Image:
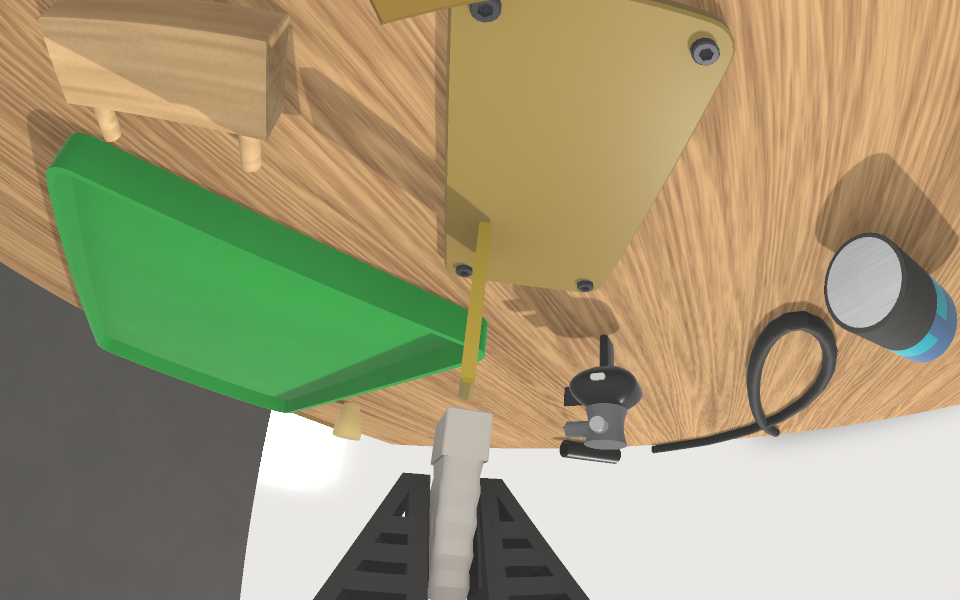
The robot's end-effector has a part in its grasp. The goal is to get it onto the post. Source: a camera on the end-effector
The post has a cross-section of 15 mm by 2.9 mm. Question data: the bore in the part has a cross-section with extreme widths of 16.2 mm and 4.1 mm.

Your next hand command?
Turn the part 8° counterclockwise, as seen from its rear end. Then slide it straight on.

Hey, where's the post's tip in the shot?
(465, 391)

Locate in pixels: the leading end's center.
(462, 419)

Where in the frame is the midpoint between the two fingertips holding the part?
(448, 486)

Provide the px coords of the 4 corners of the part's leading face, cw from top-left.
(448, 405), (494, 412), (473, 430), (435, 424)

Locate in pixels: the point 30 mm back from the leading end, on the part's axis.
(443, 568)

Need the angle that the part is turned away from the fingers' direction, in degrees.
20°

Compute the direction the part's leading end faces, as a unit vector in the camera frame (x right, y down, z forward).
[0.11, -0.89, 0.44]

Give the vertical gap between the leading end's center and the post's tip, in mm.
6.0 mm

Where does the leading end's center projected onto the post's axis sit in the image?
(462, 420)

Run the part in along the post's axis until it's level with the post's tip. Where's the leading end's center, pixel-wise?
(465, 391)
